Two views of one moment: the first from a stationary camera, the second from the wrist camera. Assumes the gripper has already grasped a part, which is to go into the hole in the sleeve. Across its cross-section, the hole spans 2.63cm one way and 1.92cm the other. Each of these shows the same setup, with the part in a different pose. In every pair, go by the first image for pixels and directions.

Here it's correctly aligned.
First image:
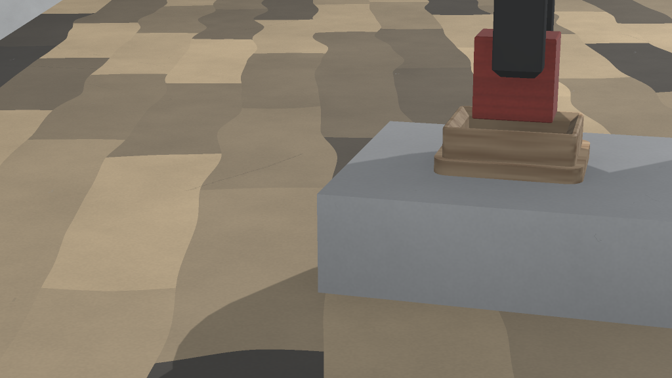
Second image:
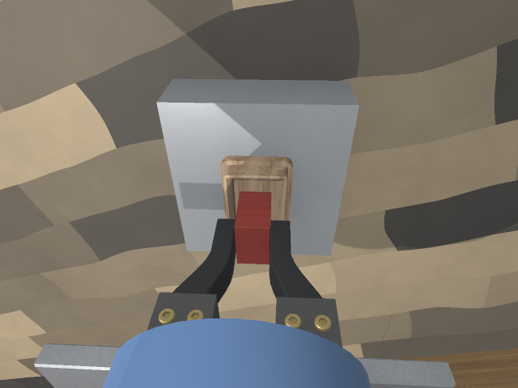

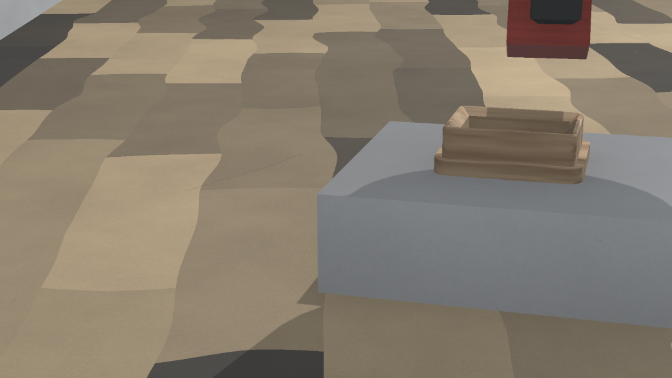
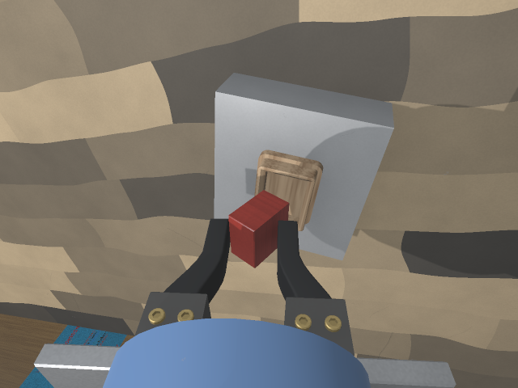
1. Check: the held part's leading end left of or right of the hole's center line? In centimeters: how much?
right, 0.72 cm
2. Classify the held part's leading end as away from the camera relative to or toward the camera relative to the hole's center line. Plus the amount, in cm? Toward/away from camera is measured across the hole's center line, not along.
toward, 0.11 cm
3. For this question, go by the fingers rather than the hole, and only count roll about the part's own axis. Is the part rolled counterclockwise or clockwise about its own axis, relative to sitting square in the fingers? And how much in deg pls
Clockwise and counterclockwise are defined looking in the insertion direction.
clockwise, 0.2 degrees
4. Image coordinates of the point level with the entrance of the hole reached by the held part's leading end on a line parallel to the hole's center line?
(543,121)
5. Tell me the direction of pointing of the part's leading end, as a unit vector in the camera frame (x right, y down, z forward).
[-0.07, 0.99, -0.14]

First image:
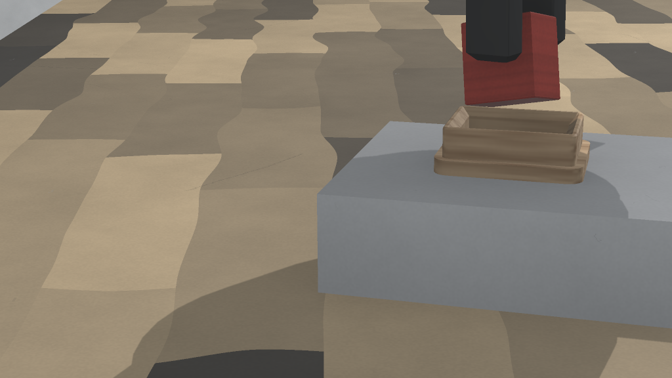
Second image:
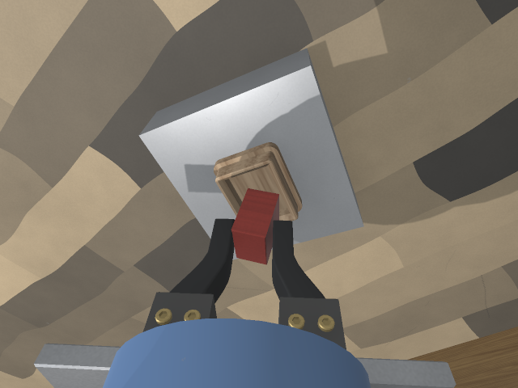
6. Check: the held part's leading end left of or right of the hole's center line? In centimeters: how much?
left, 0.08 cm
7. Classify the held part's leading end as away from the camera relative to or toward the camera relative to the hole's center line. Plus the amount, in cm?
toward, 0.30 cm
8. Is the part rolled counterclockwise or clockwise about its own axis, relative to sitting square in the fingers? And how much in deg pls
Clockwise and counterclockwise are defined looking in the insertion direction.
counterclockwise, 1.6 degrees
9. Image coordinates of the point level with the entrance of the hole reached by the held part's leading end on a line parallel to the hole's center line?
(511,122)
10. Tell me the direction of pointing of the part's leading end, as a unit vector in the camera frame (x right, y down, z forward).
[0.05, 1.00, -0.02]

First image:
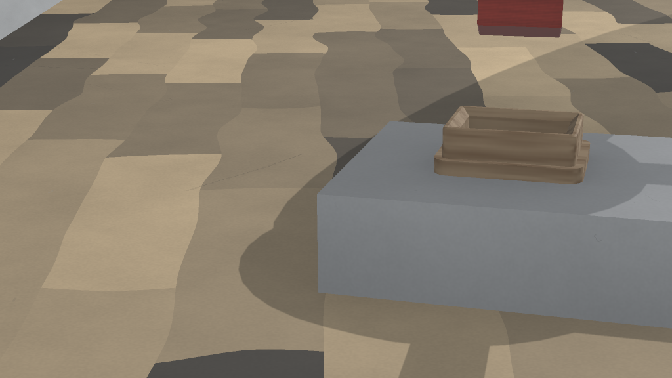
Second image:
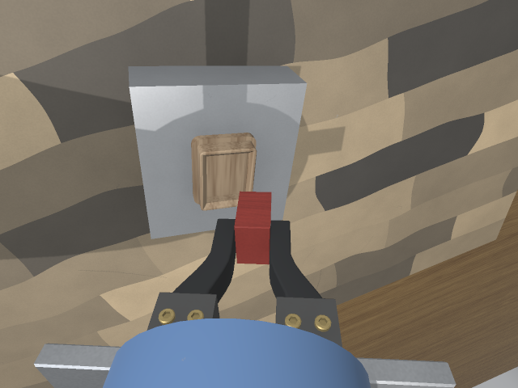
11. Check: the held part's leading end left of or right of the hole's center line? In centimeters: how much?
right, 0.02 cm
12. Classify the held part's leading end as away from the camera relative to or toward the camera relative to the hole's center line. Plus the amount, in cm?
toward, 0.64 cm
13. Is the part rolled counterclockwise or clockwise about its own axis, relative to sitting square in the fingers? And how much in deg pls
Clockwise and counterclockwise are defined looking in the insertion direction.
0.0 degrees
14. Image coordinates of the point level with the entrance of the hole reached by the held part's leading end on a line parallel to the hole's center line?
(515,125)
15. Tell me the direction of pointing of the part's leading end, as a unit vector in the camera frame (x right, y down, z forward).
[-0.06, 1.00, -0.05]
